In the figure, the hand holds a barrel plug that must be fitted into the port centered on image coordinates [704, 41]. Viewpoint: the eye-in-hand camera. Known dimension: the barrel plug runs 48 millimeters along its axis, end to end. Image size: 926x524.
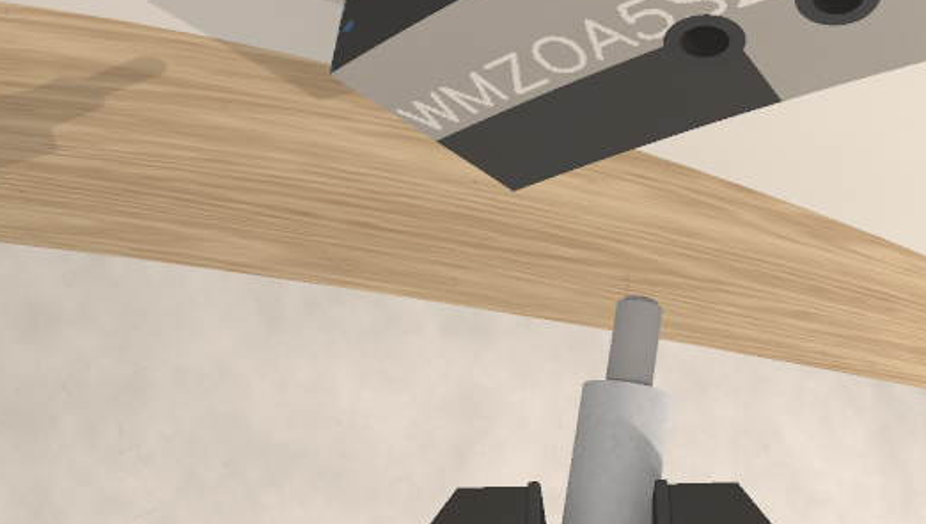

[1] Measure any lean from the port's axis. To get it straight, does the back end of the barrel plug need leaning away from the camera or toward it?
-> Toward the camera
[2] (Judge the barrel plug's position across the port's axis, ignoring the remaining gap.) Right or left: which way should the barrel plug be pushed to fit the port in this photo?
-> It should be pushed to the right.
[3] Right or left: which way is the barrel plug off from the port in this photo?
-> It's off to the left.
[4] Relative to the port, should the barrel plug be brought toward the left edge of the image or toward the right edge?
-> It should be brought toward the right edge.
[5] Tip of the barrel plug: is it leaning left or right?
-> Right.
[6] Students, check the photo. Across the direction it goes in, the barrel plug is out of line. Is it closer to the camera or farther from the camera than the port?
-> Farther
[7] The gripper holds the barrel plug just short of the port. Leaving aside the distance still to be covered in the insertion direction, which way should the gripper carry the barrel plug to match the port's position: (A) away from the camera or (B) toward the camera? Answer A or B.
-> B
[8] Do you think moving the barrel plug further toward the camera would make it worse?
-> No
